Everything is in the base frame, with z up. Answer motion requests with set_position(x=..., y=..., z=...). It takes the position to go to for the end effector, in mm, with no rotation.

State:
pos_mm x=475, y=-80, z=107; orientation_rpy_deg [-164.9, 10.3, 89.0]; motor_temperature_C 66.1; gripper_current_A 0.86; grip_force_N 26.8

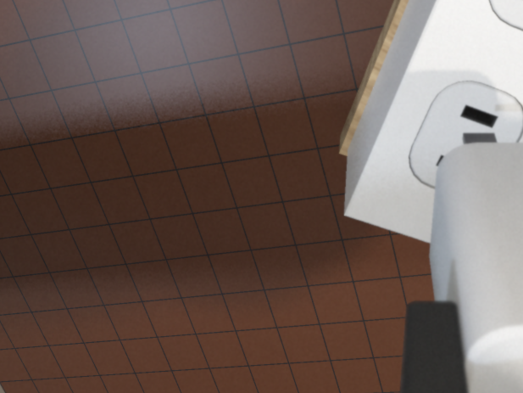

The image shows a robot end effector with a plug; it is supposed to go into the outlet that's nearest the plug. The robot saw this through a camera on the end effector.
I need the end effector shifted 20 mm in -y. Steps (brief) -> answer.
Now at x=475, y=-80, z=107
Move by x=0, y=-20, z=0
x: 475 + 0 = 475
y: -80 - 20 = -100
z: 107 + 0 = 107
So: set_position(x=475, y=-100, z=107)
